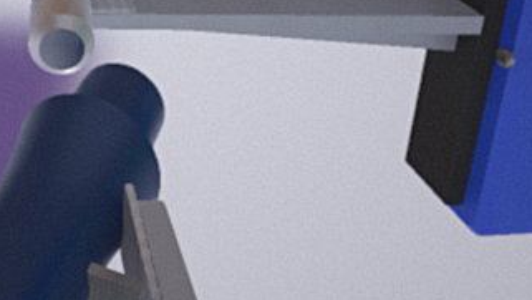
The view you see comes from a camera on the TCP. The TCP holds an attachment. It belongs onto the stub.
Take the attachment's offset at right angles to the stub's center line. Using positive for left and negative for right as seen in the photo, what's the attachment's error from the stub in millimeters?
-10.2 mm

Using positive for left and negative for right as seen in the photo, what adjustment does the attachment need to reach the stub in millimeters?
+10.2 mm

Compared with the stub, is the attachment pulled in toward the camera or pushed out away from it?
Pushed out

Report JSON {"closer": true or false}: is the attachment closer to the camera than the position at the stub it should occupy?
{"closer": false}

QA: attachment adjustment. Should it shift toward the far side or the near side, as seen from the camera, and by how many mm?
Near side, 10.6 mm

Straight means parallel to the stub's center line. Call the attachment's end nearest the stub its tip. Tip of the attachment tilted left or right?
Right

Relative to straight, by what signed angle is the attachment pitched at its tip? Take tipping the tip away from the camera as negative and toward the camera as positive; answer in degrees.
-5°
